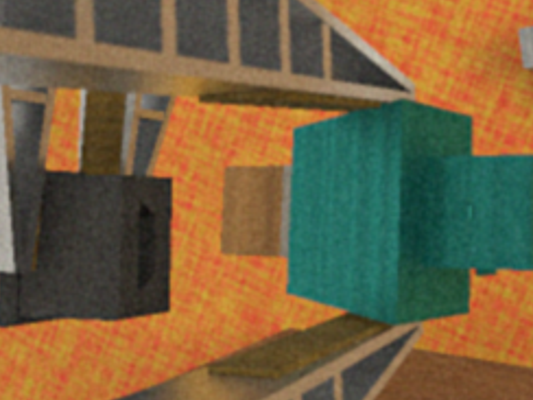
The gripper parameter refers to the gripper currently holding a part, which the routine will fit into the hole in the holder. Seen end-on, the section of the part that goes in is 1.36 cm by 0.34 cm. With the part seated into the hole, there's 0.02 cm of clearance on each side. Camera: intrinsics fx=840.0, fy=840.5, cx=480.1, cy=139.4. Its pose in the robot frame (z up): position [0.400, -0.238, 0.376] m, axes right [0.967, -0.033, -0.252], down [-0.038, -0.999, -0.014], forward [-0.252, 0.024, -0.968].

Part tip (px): [229, 210]
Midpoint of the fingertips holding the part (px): [392, 208]
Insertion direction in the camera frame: [-0.94, 0.04, 0.35]
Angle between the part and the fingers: 82°
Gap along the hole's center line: 13.6 mm
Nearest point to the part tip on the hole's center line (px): [218, 246]
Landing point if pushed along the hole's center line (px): [159, 211]
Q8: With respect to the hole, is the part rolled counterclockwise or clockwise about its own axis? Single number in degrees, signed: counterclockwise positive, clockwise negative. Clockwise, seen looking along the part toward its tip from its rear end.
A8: -2
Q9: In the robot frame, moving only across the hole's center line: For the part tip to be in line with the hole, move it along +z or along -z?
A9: +z
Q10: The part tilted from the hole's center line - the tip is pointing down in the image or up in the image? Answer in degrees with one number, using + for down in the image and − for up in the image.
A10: -1
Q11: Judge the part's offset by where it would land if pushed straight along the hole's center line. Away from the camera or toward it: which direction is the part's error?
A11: Away from the camera.
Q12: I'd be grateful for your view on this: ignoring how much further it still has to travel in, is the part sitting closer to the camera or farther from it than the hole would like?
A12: farther
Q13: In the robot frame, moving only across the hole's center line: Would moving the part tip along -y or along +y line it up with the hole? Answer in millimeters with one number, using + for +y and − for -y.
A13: -5.2
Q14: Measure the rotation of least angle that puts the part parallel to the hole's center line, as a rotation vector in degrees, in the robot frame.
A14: [0, 8, 0]
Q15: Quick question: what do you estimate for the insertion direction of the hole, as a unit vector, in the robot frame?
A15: [-1.00, 0.00, -0.10]
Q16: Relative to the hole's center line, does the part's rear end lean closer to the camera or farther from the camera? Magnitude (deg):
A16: Closer, 8°
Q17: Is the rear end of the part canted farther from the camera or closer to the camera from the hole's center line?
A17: Closer
